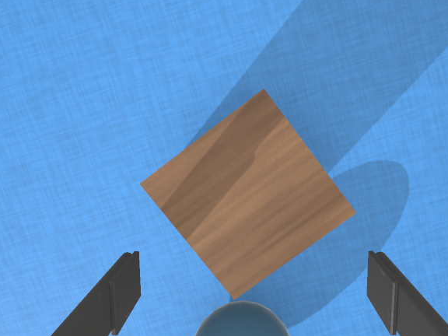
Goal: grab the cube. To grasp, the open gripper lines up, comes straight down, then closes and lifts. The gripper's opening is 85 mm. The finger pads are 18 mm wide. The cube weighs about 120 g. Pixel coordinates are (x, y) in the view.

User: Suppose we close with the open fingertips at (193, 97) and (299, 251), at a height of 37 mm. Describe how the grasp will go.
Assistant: It's held firmly, and lifts cleanly.
